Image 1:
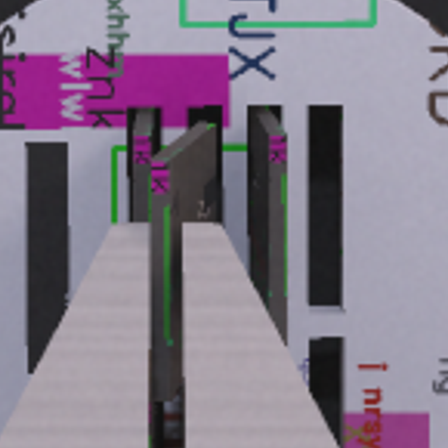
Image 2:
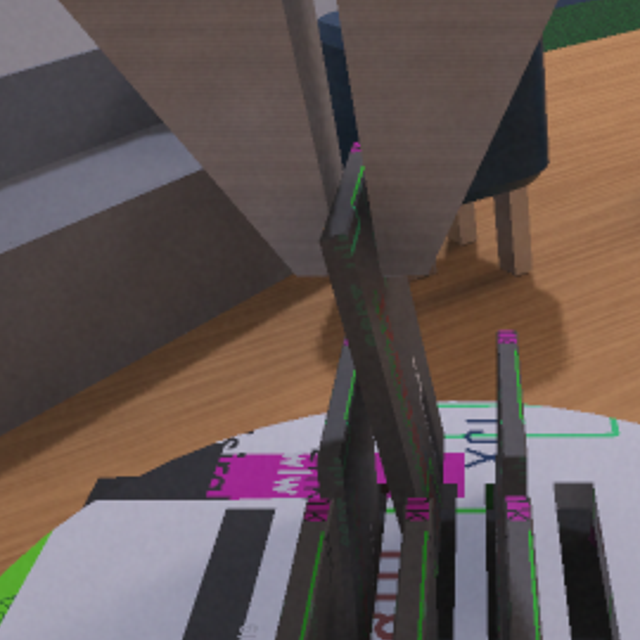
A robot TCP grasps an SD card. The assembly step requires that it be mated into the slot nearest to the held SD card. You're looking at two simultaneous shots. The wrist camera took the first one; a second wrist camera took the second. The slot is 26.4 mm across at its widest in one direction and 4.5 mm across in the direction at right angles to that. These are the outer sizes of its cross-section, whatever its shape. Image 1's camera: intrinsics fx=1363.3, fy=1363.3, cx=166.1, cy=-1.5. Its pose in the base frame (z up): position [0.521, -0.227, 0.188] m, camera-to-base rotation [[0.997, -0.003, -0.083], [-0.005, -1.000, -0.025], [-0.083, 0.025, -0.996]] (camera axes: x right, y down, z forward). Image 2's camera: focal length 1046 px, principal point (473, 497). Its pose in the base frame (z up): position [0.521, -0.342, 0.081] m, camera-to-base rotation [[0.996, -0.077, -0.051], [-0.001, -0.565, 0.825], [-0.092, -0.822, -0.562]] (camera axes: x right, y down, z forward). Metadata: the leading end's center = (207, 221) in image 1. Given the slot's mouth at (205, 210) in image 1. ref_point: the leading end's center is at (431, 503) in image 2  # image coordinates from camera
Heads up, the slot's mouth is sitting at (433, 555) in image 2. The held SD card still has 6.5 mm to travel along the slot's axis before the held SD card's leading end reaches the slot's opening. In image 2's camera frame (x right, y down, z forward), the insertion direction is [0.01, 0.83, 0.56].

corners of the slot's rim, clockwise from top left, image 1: (187, 105), (222, 105), (223, 313), (188, 313)
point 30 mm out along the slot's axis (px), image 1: (213, 261)
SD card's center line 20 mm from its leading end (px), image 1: (180, 255)
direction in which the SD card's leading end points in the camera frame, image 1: [0.18, -0.02, 0.98]
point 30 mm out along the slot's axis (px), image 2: (422, 276)
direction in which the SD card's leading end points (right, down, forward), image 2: [0.18, 0.81, 0.55]
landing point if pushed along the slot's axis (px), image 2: (433, 556)
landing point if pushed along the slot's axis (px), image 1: (205, 211)

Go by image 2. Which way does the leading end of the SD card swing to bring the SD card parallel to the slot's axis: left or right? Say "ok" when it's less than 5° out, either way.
left

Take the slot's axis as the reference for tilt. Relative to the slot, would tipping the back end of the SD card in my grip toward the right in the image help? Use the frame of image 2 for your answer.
Yes

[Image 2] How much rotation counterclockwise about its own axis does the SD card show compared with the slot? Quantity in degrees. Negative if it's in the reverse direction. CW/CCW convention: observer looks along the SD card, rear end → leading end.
0
